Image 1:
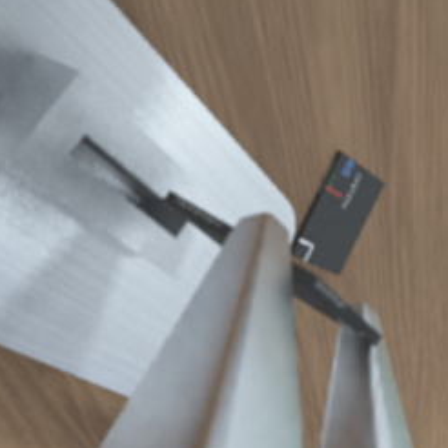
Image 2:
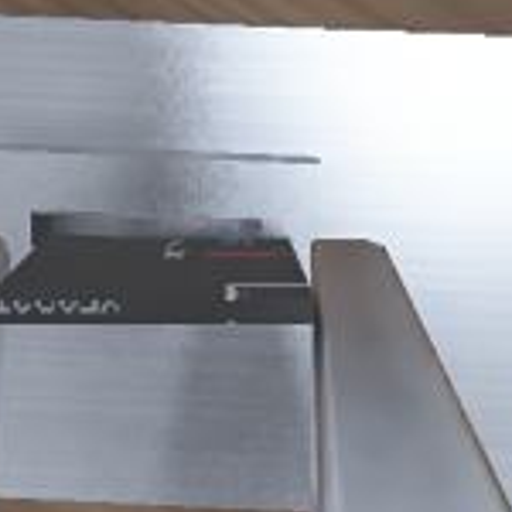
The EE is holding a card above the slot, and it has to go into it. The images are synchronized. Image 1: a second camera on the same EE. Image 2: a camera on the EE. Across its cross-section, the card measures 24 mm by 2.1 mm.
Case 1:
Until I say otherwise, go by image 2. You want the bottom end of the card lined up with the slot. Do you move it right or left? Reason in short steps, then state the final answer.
Leading end at [168, 247], slot at [144, 235]
Gap along the axis ≈ 16.7 mm
Pushed straight in, it lands at [182, 226]
Its miss has a component of 38.8 px right
Scale that way ≈ 8.8 px/mm
Offset = 38.8 / 8.8 = 4.4 mm
Answer: Left

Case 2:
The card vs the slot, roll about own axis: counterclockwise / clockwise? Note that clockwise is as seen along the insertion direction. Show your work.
Across its leading end, its midline runs from [47, 247] to [289, 247]
Matched to the slot, that would run from [47, 243] to [288, 251]
So it's rolled about 2° counterclockwise
Answer: Counterclockwise

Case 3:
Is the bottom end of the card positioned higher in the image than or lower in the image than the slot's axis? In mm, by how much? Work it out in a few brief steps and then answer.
Leading end at [168, 247], slot at [144, 235]
Gap along the axis ≈ 16.7 mm
Pushed straight in, it lands at [182, 226]
Its miss has a component of 8.9 px up in the image
Scale that way ≈ 8.8 px/mm
Offset = 8.9 / 8.8 = 1.0 mm
Answer: 1.0 mm higher
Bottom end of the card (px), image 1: [211, 232]
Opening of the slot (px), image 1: [136, 191]
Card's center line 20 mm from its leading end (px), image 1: [293, 281]
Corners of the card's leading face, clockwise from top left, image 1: [169, 189], [252, 257], [246, 267], [161, 200]
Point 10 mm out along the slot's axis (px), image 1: [167, 210]
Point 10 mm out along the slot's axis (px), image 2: [133, 247]
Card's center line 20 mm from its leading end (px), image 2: [158, 282]
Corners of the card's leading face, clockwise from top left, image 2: [46, 236], [289, 237], [288, 258], [47, 257]
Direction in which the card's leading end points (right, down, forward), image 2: [-0.03, -0.24, 0.97]
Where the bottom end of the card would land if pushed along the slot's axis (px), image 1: [157, 200]

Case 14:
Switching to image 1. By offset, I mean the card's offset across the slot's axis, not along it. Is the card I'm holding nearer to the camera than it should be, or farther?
It's farther than it should be.
